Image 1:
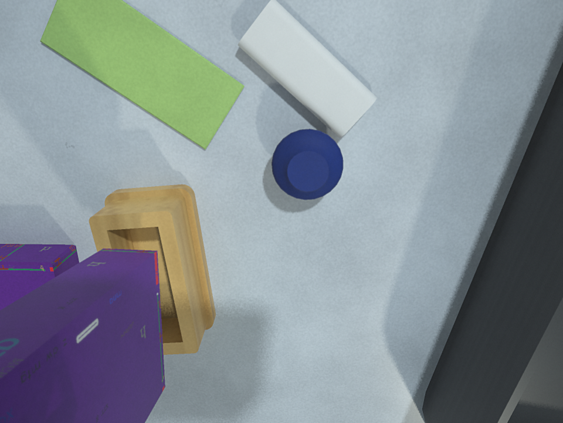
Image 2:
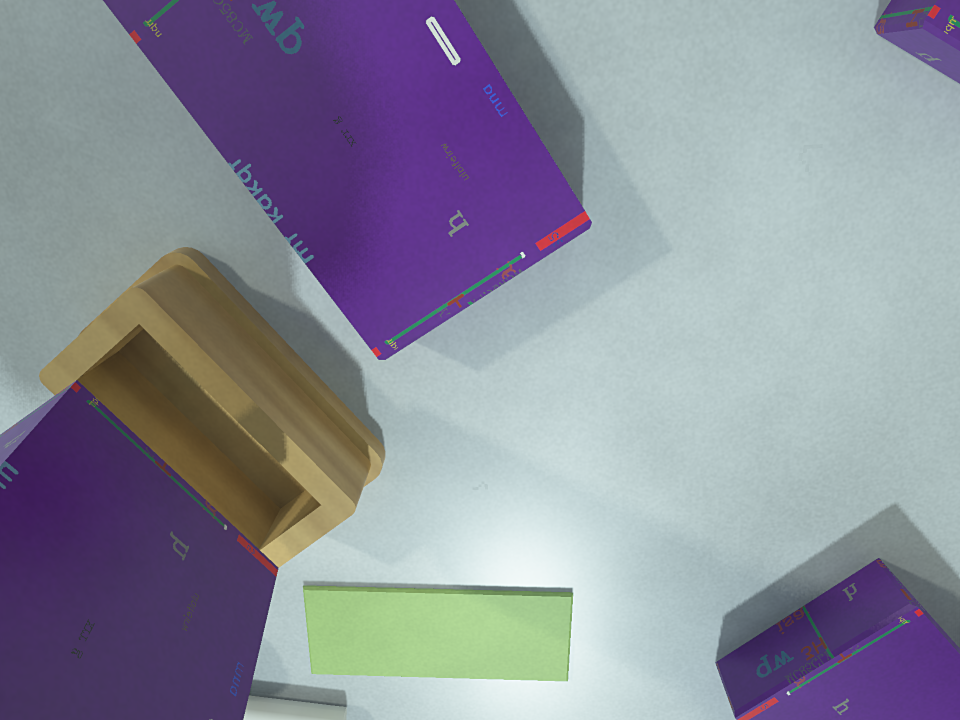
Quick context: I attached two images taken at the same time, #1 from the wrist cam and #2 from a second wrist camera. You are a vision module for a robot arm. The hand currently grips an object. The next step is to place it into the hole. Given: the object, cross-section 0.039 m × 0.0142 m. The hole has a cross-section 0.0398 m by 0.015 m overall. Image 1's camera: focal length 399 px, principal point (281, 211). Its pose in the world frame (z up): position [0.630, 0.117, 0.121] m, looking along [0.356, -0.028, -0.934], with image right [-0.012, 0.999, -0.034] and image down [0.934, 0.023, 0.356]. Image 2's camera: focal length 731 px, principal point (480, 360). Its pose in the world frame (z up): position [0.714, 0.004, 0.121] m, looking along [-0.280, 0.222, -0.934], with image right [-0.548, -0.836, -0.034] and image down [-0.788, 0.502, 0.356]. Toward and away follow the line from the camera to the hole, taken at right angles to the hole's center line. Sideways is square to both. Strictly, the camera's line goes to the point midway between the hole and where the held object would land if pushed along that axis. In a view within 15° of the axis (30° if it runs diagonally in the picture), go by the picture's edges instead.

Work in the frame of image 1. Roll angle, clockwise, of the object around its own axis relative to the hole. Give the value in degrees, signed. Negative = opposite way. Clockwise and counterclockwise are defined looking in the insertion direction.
5
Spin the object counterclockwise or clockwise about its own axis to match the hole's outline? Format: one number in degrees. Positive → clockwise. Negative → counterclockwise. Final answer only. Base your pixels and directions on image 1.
-5
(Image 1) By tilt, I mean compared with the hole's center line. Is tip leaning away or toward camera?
away
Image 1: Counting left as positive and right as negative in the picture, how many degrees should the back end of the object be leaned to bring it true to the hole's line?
-7°
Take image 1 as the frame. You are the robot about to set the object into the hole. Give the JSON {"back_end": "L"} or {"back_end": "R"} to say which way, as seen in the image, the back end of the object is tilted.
{"back_end": "L"}
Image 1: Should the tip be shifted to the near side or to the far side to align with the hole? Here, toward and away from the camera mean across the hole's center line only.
Far side
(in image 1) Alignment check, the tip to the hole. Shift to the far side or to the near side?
Far side
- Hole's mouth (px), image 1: (147, 289)
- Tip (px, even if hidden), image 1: (136, 318)
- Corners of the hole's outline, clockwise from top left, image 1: (106, 230), (158, 226), (183, 342), (137, 344)
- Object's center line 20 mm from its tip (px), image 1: (96, 363)
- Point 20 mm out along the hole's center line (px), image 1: (119, 331)
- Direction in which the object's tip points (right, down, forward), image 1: [0.09, -0.22, 0.97]
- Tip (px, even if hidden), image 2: (148, 503)
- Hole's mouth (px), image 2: (201, 444)
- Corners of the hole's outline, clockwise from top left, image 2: (75, 380), (139, 323), (321, 505), (257, 552)
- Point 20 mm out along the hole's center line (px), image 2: (143, 514)
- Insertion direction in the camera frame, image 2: [0.03, -0.36, 0.93]
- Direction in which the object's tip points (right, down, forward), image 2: [-0.09, -0.43, 0.90]
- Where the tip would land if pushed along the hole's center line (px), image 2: (191, 453)
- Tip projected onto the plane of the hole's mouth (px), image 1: (155, 288)
